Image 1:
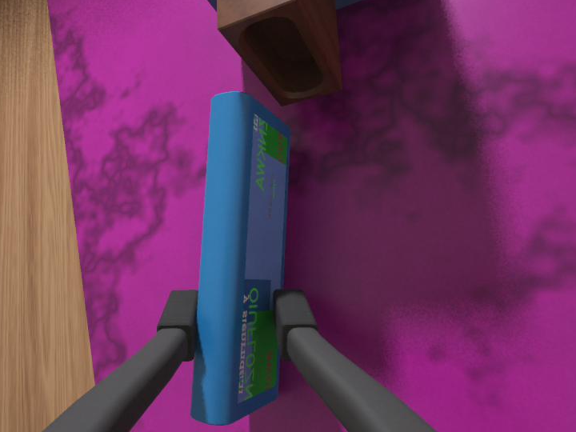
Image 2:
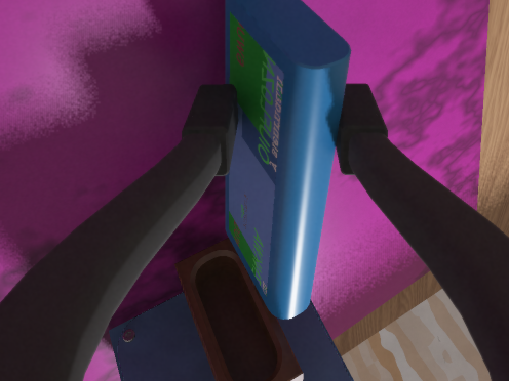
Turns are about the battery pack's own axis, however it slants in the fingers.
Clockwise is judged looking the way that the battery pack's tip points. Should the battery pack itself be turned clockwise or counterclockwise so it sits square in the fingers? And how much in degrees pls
clockwise, 30°
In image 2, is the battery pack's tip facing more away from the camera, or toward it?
away
